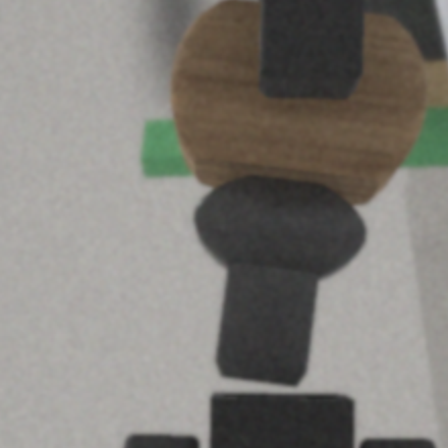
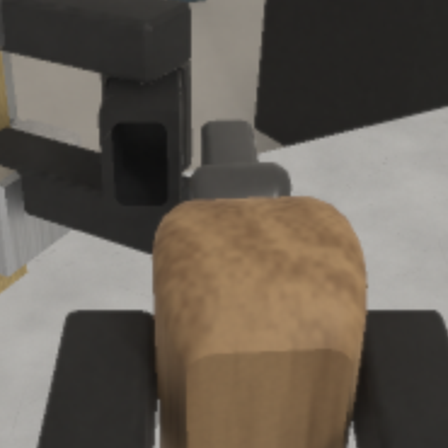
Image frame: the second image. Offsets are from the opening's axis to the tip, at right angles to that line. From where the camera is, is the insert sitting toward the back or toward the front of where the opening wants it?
front
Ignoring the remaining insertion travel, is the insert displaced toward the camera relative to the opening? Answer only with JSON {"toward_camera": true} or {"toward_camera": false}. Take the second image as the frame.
{"toward_camera": true}
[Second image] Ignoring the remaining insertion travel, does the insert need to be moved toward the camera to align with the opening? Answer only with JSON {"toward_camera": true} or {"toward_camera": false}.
{"toward_camera": false}
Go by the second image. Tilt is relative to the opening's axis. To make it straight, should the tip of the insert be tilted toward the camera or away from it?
The tip should be tilted 7° away from the camera.
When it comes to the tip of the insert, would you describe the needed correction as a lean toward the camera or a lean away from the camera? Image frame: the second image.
Away
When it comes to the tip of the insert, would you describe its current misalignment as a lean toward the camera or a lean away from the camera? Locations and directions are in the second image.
Toward
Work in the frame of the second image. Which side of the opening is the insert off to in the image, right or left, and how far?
Right, 13.5 mm
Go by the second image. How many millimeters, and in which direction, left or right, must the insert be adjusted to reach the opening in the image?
13.5 mm, left
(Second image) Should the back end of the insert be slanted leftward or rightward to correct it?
It should be slanted leftward.
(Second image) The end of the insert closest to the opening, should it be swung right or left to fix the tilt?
It should be swung right.
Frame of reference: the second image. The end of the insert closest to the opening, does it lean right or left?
It leans left.
